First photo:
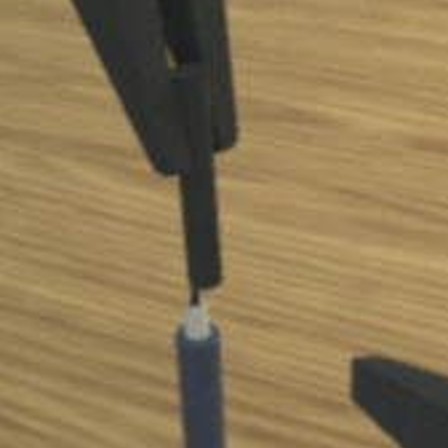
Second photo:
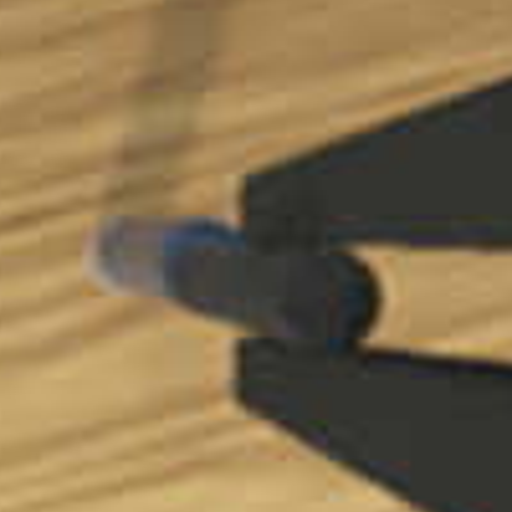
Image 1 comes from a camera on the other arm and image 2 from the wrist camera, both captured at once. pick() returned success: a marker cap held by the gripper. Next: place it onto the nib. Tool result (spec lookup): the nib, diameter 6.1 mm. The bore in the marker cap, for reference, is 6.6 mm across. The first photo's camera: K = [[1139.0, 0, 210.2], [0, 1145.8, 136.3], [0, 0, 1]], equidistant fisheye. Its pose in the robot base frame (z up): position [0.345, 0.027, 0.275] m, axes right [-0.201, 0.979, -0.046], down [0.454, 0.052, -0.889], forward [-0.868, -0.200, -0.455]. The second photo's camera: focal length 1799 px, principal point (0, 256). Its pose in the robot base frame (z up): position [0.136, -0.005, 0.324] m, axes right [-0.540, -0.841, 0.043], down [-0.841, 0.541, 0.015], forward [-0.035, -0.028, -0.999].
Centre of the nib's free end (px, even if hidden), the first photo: (194, 284)
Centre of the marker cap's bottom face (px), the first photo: (205, 281)
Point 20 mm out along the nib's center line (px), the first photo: (189, 217)
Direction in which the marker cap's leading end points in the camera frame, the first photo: [0.07, 0.90, 0.43]
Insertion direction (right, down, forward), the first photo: [0.05, 0.89, 0.46]
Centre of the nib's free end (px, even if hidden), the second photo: (225, 266)
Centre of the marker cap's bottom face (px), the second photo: (204, 279)
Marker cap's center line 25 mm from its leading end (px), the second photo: (250, 286)
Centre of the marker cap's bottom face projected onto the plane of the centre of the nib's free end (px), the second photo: (202, 278)
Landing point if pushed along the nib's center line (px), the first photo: (205, 286)

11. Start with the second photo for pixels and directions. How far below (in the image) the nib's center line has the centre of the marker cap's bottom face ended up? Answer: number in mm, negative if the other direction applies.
1

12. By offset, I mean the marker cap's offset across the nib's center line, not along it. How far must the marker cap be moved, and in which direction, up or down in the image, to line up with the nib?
1 mm up

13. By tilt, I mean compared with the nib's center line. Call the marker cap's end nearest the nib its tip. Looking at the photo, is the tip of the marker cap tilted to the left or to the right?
To the left.

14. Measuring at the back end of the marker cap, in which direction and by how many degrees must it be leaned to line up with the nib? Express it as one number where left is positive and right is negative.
+2.1°

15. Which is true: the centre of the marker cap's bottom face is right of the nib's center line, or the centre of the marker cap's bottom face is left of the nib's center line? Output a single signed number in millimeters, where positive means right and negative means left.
-3

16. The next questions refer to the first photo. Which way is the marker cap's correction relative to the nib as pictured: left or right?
Left

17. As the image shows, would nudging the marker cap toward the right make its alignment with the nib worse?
Yes
